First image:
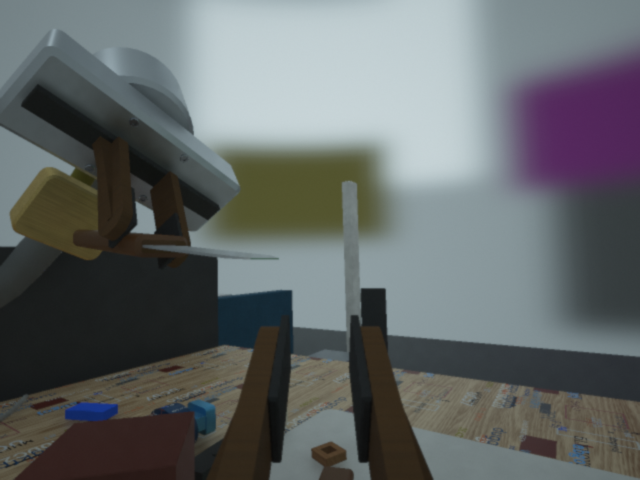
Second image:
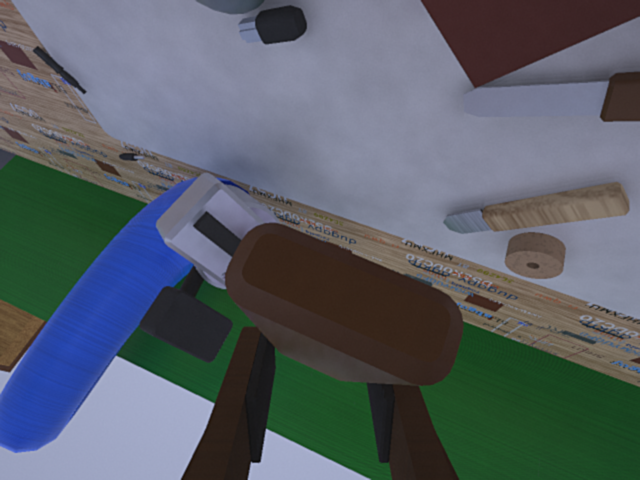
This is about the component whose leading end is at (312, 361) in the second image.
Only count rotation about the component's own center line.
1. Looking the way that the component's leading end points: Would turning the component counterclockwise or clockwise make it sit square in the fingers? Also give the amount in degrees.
Counterclockwise, 23 degrees
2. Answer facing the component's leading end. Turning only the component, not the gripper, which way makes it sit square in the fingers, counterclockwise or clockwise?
Clockwise
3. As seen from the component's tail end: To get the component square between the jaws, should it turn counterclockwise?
Yes
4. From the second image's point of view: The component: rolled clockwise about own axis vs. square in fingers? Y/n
Yes
